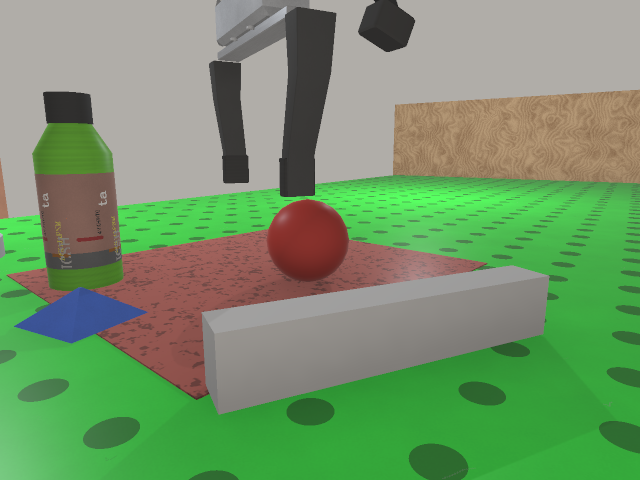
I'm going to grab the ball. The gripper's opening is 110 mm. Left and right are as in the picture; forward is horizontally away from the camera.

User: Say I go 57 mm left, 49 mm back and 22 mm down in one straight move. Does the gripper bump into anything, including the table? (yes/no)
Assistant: no
